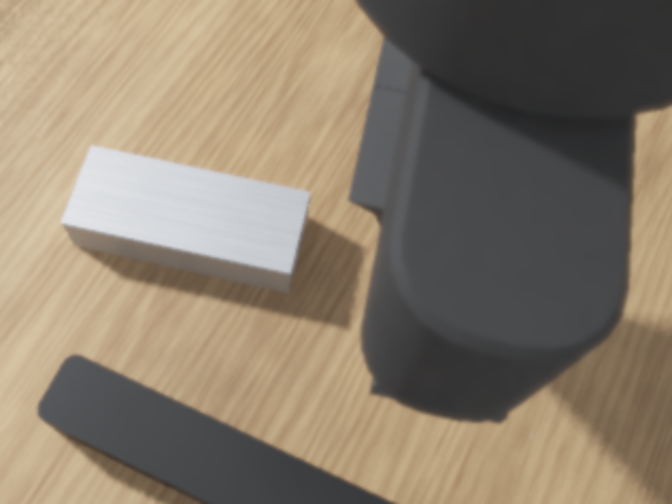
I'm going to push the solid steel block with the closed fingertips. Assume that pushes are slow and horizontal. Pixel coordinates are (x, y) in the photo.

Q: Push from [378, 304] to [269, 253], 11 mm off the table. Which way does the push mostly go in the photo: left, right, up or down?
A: left

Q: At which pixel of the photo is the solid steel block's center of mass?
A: [189, 219]

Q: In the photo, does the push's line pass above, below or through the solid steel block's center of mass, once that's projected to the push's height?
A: Through it

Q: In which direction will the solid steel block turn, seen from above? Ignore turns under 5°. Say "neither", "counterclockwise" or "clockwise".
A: neither
